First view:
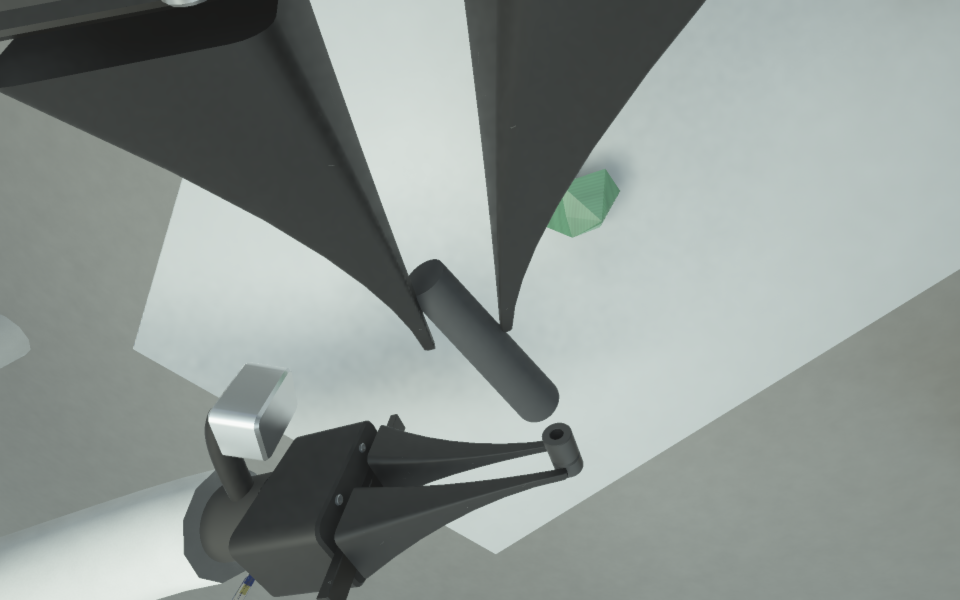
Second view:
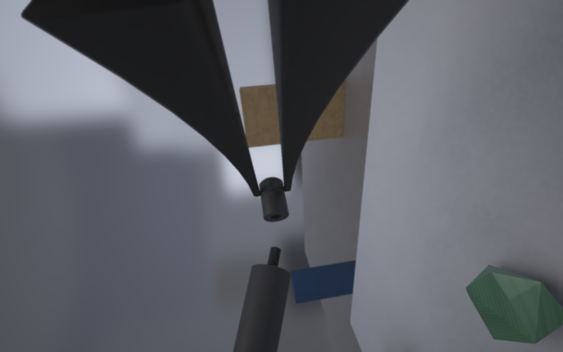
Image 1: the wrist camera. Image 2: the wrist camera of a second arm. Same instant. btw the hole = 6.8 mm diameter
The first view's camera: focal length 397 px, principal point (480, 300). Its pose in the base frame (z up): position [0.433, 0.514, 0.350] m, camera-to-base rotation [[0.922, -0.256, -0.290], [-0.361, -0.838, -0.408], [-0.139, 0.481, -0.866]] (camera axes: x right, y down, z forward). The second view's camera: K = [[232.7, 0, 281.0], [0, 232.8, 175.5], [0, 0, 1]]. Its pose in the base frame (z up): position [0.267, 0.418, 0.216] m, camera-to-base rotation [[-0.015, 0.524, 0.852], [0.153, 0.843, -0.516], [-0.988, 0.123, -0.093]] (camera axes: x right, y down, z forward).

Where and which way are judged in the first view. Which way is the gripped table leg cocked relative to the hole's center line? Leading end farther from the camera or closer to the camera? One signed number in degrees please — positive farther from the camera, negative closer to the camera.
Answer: 18
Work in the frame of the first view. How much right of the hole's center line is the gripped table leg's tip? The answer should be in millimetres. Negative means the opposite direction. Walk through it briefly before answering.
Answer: Leading end at (547, 411), hole at (556, 433)
Gap along the axis ≈ 17.5 mm
Pushed straight in, it lands at (558, 438)
Its miss has a component of 0.2 px right
Scale that way ≈ 2.08 px/mm
Offset = 0.2 / 2.08 = 0.1 mm
Answer: 0.1
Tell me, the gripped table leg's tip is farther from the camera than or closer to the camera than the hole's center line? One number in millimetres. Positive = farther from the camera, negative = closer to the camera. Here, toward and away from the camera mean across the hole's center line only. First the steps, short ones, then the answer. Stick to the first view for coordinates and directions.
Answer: The first view: leading end at (547, 411), hole at (556, 433)
The second view: leading end at (275, 248), hole at (276, 217)
Let g be the gap along the axis, d the offset away from the first view's camera, and s the offset to the right in the first view
s ≈ 0.1 mm
In the first view it looks 10.3 mm out along the axis: 0.71 g + 0.7 d = 10.3
In the second view it looks 16.6 mm out along the axis: 0.93 g - 0.07 d + 0.36 s = 16.6
Solving: g = 17.6 mm, d = -3.1 mm
Answer: -3.1
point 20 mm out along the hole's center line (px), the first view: (544, 403)
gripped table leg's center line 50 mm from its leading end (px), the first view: (496, 356)
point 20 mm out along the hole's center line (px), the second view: (282, 252)
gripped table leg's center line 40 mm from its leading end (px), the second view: (258, 336)
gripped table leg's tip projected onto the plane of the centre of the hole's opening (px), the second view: (271, 218)
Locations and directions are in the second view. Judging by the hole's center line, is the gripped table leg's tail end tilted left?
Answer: yes
